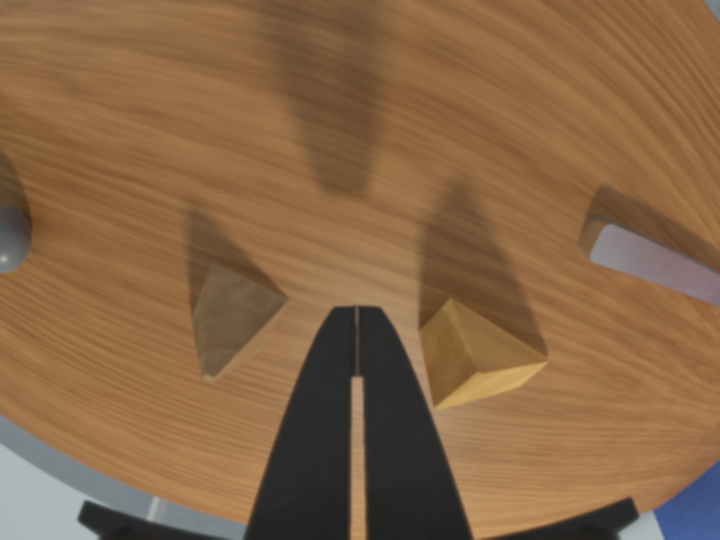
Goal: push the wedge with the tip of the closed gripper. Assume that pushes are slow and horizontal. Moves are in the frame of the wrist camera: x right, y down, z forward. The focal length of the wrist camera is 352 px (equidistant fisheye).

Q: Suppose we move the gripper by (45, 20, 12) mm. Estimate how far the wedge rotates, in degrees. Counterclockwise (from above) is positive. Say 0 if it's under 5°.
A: -17

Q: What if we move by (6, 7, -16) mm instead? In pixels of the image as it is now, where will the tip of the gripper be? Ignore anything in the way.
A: (379, 339)

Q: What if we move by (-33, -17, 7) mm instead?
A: (264, 259)
